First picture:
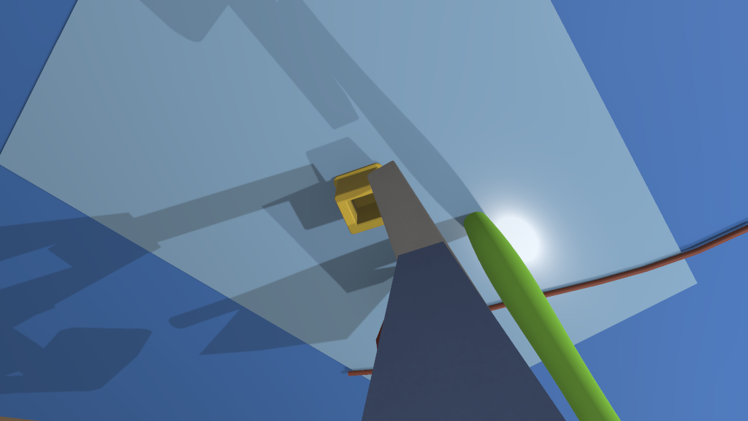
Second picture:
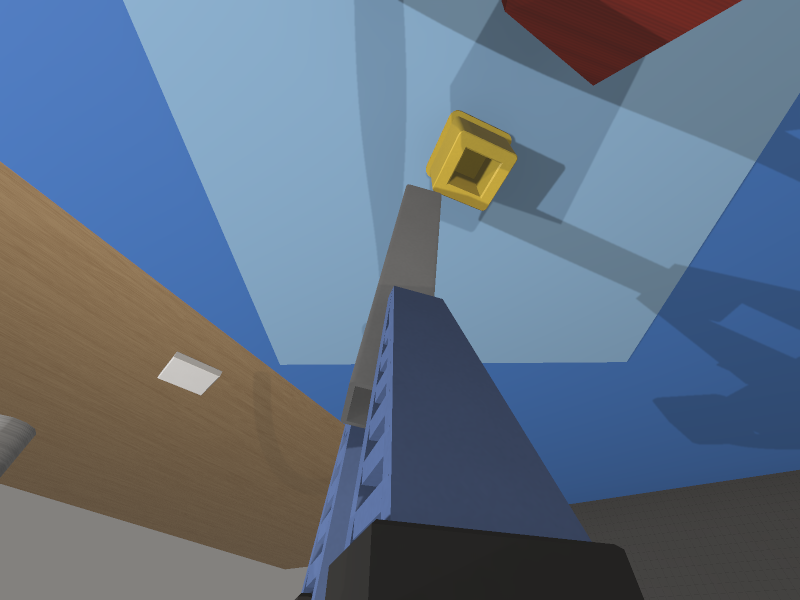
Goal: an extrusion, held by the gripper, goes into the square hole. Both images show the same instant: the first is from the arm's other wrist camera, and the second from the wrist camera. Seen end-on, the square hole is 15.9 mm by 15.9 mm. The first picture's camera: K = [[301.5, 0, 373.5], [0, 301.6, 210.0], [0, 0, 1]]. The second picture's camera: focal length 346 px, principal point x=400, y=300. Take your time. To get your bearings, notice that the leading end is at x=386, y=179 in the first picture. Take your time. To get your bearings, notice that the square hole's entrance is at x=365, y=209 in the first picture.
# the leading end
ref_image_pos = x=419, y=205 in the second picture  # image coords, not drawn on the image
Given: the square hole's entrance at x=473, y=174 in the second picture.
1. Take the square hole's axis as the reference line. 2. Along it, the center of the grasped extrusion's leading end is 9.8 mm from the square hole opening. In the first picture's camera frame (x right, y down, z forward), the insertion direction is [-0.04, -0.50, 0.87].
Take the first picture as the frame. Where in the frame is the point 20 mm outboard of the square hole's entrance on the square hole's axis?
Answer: x=365, y=229
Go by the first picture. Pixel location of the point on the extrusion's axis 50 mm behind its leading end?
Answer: x=413, y=233
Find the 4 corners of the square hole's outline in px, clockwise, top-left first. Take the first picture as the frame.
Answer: x=346, y=202, x=374, y=193, x=383, y=216, x=356, y=225
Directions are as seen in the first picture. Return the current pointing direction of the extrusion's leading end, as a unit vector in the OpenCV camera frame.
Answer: [-0.15, -0.46, 0.87]
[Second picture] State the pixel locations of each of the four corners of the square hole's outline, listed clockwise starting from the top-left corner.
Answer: x=466, y=148, x=500, y=163, x=480, y=197, x=448, y=184
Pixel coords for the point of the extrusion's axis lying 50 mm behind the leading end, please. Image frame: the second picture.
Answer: x=407, y=272
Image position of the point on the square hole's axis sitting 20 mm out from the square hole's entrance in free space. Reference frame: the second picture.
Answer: x=481, y=195
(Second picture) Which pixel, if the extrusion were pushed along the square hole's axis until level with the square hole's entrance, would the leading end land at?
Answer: x=419, y=195
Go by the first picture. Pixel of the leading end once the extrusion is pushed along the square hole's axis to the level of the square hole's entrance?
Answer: x=385, y=172
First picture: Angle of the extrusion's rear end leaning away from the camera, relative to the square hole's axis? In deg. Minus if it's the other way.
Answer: -1
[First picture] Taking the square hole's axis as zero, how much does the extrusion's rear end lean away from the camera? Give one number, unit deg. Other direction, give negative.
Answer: -1
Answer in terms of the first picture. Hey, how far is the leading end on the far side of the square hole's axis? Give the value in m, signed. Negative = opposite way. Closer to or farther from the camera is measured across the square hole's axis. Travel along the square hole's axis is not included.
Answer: -0.021
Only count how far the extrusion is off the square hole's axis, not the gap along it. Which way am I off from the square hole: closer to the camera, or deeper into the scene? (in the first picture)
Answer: Closer to the camera.
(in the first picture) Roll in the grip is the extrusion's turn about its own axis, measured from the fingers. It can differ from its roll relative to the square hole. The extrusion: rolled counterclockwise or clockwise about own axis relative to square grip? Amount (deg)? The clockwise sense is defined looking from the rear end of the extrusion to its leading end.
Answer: counterclockwise, 7°
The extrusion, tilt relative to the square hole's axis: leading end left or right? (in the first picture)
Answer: left
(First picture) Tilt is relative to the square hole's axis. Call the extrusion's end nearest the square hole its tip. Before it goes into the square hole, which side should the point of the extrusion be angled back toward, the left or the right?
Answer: It should be angled back toward the right.
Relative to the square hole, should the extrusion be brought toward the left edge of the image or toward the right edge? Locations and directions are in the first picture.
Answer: It should be brought toward the left edge.
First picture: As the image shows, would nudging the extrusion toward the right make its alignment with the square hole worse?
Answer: Yes
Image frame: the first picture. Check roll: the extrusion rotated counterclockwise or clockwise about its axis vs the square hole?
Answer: counterclockwise
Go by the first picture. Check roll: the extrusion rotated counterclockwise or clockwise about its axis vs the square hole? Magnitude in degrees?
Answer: counterclockwise, 9°
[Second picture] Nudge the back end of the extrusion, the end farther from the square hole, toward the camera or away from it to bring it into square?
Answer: Away from it
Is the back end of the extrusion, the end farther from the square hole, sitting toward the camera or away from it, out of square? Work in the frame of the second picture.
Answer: Toward the camera
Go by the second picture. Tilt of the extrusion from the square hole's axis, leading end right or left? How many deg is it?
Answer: right, 5°
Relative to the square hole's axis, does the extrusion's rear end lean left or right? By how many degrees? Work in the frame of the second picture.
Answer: left, 5°
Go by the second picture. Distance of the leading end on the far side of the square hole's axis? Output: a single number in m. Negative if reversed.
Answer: +0.003
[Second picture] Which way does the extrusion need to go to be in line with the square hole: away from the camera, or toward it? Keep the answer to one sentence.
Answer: It needs to go toward the camera.
